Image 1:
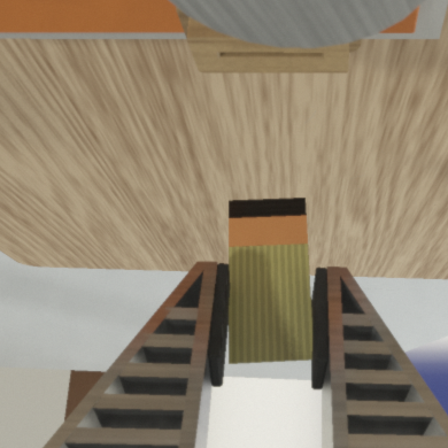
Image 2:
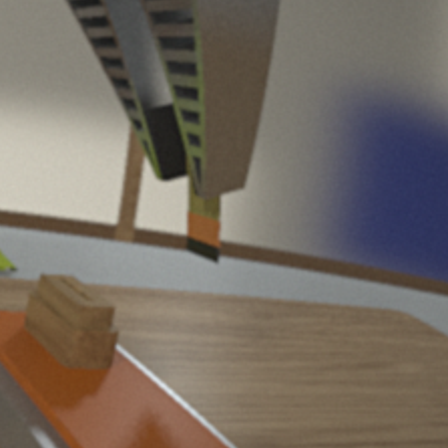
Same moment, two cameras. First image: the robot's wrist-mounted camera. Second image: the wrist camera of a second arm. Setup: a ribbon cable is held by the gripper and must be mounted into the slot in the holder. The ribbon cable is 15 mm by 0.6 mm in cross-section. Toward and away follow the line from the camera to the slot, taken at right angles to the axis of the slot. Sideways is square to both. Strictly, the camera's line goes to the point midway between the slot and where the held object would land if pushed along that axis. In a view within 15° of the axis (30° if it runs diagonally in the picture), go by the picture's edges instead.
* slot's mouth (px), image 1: (270, 56)
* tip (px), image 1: (267, 199)
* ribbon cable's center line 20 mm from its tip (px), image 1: (269, 295)
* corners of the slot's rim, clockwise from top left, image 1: (218, 53), (321, 53), (322, 58), (220, 58)
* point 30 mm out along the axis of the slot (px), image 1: (261, 243)
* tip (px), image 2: (202, 257)
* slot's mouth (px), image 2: (76, 289)
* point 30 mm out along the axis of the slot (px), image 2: (95, 162)
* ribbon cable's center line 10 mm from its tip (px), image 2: (203, 216)
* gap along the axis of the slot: 10.8 mm
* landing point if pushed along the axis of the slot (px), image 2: (193, 299)
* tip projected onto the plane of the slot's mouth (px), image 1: (269, 149)

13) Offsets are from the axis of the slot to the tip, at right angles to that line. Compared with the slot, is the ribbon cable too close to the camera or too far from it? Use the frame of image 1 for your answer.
Too far

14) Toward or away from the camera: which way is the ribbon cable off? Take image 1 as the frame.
Away from the camera

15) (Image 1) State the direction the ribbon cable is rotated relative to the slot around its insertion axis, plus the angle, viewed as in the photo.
clockwise, 3.3°

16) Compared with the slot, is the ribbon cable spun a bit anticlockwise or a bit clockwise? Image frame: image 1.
clockwise

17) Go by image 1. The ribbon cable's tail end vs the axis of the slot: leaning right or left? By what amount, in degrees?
3.7° right

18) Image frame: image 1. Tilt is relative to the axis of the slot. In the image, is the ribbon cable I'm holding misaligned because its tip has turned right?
No

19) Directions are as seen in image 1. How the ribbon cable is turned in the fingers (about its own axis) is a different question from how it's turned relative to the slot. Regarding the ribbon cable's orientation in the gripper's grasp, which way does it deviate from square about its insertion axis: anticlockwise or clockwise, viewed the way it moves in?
Anticlockwise

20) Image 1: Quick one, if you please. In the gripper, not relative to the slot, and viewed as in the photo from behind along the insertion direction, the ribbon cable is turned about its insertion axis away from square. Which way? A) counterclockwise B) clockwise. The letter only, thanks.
A

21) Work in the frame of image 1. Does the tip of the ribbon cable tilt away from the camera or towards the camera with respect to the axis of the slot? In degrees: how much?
8.3° away

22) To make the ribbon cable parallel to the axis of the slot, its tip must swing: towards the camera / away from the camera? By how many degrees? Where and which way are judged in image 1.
8.3° towards
